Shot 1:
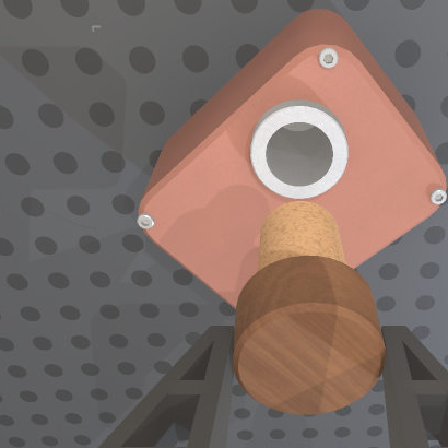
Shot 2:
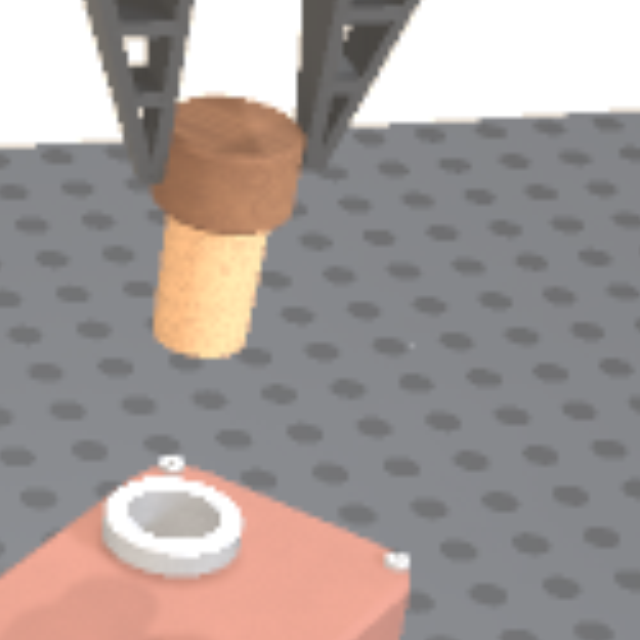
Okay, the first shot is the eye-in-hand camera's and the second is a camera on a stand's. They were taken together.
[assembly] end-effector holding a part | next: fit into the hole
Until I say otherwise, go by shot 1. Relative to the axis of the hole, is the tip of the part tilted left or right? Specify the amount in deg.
left, 2°
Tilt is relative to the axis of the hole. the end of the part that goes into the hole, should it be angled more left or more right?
right
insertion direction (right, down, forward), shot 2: [-0.08, 0.75, 0.66]
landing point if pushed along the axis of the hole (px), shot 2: (173, 518)
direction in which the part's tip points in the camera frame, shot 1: [-0.05, -0.63, 0.77]
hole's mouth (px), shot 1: (299, 155)
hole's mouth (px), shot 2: (174, 514)
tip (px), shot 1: (299, 236)
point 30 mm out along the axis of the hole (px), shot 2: (192, 381)
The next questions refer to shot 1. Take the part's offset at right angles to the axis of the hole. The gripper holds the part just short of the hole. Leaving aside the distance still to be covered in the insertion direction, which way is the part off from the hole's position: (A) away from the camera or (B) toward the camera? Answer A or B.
A
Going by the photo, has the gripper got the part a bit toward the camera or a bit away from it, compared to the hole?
A bit away from the camera, 1.2 mm.
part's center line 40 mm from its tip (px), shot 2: (232, 137)
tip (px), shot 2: (198, 333)
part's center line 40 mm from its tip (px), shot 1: (309, 357)
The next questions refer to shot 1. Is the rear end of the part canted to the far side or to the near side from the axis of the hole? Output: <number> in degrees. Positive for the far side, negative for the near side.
0
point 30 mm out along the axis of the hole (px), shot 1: (301, 207)
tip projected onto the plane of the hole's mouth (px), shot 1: (297, 159)
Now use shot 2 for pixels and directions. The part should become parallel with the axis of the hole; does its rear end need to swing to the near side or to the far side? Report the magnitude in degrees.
near side, 1°
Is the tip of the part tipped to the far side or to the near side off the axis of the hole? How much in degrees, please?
near side, 1°
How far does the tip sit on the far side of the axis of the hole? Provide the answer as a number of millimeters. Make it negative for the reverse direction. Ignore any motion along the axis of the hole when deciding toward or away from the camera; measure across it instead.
-1.3
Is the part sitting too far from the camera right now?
No
